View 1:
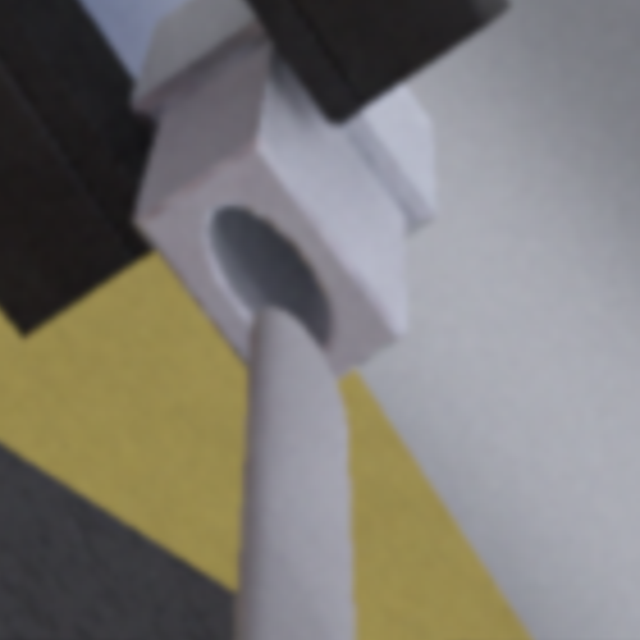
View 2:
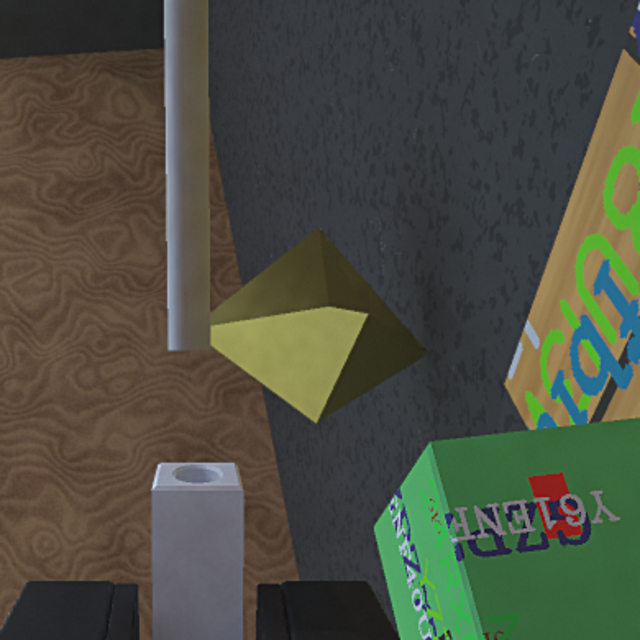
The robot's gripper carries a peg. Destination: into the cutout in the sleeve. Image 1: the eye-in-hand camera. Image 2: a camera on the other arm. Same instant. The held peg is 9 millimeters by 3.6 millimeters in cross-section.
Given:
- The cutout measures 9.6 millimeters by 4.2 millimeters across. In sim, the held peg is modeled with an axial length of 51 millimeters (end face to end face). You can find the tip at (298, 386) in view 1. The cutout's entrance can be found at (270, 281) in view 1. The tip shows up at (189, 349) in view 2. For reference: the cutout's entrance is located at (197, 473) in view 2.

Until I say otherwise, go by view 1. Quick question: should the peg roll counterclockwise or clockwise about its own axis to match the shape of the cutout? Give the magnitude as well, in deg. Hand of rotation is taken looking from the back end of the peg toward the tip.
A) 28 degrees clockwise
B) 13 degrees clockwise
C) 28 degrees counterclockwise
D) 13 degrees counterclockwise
D
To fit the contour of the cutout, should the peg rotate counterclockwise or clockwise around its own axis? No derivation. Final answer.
counterclockwise
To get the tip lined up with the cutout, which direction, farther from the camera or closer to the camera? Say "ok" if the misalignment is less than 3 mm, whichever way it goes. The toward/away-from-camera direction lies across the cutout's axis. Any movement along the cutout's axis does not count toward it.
ok
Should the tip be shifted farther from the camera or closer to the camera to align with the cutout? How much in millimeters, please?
1.1 mm closer
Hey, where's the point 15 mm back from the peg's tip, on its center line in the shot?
(297, 522)
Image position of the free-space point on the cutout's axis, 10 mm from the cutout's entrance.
(262, 349)
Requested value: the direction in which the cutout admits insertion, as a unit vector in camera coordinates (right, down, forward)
[0.05, -0.30, 0.95]
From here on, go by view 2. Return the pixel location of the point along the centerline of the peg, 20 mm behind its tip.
(187, 136)
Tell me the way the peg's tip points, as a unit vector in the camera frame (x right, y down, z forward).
[0.01, 0.99, 0.11]
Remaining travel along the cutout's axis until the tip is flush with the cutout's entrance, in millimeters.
11.7 mm
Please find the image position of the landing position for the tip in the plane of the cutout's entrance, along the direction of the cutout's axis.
(190, 469)
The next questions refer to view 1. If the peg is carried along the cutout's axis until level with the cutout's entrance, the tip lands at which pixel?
(304, 304)
